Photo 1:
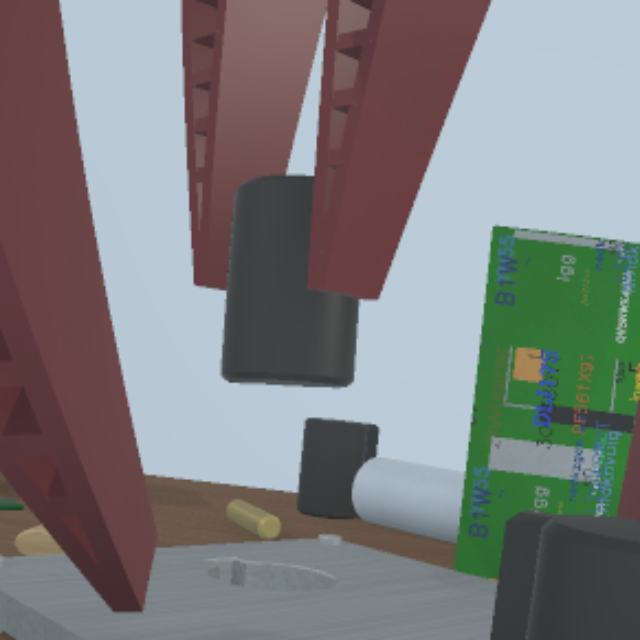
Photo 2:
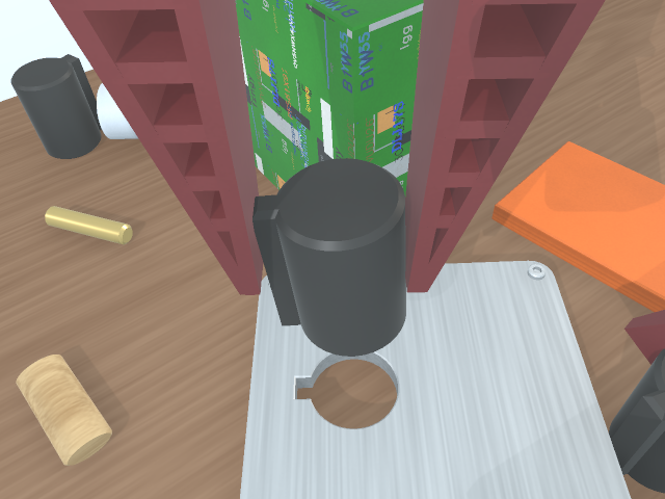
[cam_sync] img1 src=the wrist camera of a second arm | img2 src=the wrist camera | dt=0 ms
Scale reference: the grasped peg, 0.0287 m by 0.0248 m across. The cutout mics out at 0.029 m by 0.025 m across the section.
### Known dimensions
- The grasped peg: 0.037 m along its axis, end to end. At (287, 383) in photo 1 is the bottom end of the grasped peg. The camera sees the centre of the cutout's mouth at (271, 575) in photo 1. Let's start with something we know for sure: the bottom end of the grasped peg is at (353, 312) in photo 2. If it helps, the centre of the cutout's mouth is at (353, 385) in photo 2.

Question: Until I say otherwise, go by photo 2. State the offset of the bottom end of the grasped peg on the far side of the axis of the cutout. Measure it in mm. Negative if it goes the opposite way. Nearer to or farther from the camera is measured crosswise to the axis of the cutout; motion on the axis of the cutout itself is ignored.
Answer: -1.2
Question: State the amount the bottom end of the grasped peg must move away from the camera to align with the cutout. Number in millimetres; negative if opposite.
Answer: 1.2
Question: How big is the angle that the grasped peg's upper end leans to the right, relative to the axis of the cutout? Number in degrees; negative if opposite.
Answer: -3.2
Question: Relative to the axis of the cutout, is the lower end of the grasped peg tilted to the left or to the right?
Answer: right
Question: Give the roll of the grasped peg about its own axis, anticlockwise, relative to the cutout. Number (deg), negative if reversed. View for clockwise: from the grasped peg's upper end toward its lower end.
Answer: 0.0
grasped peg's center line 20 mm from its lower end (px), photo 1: (294, 277)
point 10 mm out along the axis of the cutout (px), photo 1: (276, 523)
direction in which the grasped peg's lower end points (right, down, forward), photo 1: [-0.07, 0.99, 0.12]
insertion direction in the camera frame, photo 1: [-0.11, 0.98, 0.16]
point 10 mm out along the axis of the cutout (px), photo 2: (352, 367)
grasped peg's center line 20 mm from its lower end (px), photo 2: (345, 256)
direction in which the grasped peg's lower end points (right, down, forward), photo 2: [0.10, 0.66, 0.74]
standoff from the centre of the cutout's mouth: 36.6 mm
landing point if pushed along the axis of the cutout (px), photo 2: (355, 389)
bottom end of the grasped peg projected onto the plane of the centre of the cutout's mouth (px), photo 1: (269, 576)
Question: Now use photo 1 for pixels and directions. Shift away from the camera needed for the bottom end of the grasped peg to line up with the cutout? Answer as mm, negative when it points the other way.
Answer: 1.2
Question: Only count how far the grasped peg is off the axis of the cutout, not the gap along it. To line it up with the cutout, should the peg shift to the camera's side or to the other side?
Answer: the other side
